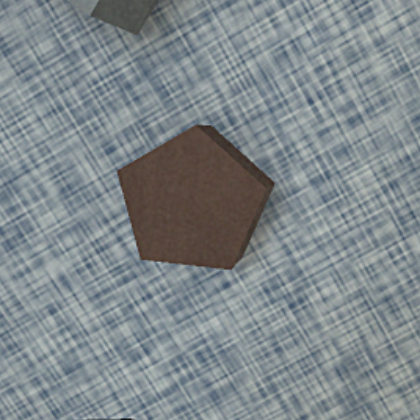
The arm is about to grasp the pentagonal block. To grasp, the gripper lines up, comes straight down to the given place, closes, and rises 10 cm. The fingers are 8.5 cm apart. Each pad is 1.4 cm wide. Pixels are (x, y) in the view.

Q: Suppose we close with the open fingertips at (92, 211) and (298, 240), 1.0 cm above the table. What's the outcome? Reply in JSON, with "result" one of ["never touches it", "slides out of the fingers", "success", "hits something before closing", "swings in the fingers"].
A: {"result": "success"}
